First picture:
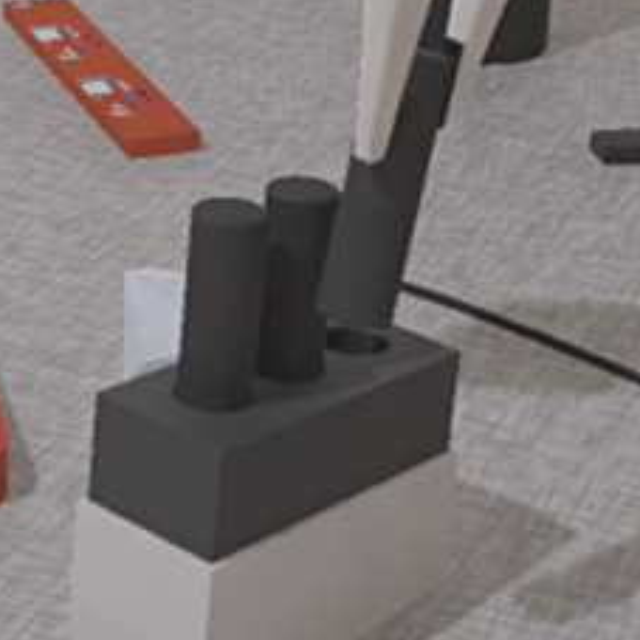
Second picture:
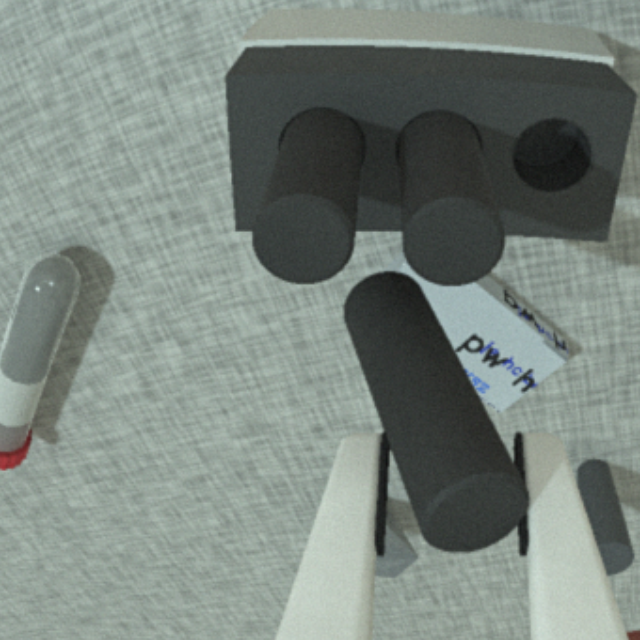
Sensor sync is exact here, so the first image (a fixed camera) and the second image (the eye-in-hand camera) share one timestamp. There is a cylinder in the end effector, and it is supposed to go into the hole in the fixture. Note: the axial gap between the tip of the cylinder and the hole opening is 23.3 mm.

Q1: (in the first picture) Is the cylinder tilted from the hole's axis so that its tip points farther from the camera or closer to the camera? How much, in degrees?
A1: closer, 11.3 deg
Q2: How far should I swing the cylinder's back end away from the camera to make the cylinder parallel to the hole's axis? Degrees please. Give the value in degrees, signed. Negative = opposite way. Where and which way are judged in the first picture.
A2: -11.3
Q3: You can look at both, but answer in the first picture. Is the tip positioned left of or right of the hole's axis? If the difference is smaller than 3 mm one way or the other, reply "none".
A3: none
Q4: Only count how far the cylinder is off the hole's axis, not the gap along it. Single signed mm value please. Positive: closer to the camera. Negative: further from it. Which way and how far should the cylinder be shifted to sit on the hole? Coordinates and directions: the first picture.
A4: -44.5
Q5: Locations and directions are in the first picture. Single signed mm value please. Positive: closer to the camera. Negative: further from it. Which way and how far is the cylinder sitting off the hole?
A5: 44.5
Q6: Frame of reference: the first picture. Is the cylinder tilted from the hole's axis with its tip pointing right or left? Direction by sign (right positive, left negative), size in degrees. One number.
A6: -6.8
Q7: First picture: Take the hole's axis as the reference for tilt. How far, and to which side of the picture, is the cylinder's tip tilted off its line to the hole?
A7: 6.8° to the left
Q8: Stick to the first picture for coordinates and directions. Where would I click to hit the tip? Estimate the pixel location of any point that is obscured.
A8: (352, 319)
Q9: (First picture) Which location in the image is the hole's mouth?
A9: (352, 339)
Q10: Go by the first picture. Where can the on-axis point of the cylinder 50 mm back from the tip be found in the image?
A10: (404, 97)
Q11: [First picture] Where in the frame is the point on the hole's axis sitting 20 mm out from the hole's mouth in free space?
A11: (361, 261)
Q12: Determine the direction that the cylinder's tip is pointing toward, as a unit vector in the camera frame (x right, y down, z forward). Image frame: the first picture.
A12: [-0.22, 0.97, 0.06]
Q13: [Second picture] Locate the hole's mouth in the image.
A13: (553, 157)
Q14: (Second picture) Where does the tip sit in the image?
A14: (383, 305)
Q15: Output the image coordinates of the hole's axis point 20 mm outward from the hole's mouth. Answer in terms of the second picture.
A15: (571, 194)
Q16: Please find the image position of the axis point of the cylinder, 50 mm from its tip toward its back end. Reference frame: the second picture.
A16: (456, 470)
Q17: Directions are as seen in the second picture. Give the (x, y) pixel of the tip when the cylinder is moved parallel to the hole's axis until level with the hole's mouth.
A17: (383, 251)
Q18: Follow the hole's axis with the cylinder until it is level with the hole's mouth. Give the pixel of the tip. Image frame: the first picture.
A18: (342, 417)
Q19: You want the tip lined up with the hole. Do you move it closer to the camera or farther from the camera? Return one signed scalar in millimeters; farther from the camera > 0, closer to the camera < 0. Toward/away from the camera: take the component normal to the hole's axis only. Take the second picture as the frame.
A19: -15.2
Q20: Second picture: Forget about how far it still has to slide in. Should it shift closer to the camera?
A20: Yes
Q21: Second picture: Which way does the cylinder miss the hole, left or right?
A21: left
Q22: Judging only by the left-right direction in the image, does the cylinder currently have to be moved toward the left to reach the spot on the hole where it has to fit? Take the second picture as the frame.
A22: No
